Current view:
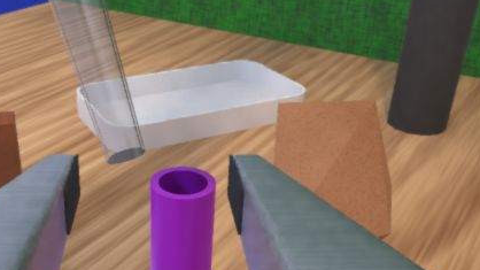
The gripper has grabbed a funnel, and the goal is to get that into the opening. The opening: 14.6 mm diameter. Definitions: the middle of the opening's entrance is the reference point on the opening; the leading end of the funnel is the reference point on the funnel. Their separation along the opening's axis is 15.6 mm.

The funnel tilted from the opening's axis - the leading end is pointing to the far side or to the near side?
Near side
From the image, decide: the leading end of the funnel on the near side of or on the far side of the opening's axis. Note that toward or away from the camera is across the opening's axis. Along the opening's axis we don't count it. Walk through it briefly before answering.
Leading end at (126, 156), opening at (183, 182)
Gap along the axis ≈ 15.6 mm
Pushed straight in, it lands at (127, 207)
Its miss has a component of 24.9 px to the near side
Scale that way ≈ 1.79 px/mm
Offset = 24.9 / 1.79 = 13.9 mm
Answer: Near side
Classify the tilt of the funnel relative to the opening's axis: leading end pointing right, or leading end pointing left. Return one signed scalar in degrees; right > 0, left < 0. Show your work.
Leading end at (126, 156)
30 mm back along its center line: (90, 43)
If it were straight, that would be at (122, 43)
The difference has a component of 34.2 px left
At about 4.13 px/mm, that's 34.2 / 4.13 = 8.3 mm
Its tail end leans asin(8.3 / 30) = 16° that way, so its leading end points right
Answer: 16
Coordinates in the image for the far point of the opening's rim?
(182, 170)
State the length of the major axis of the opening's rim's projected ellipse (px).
49
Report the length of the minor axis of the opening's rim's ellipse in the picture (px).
24
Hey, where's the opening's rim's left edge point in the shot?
(158, 182)
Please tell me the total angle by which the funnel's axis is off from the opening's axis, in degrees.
20
